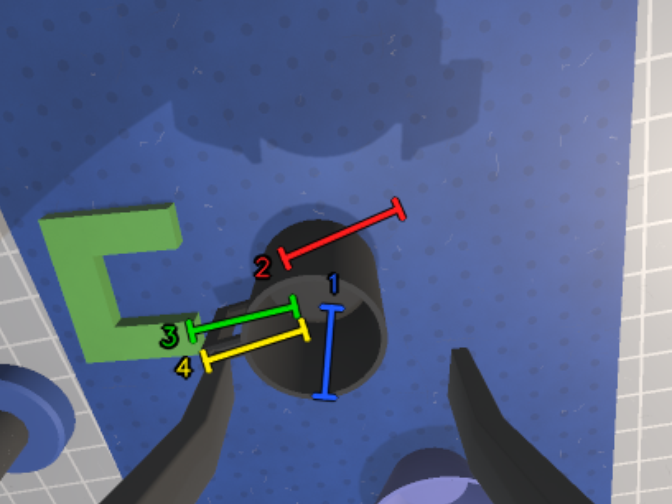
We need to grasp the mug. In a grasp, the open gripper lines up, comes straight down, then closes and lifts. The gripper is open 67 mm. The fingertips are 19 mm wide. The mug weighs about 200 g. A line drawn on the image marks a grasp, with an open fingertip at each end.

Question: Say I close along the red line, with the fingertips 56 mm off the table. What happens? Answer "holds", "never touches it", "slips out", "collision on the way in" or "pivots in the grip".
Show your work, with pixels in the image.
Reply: Open fingertips: [284, 258] and [398, 208]
Way in: a finger hits the mug at [273, 284].
Answer: collision on the way in
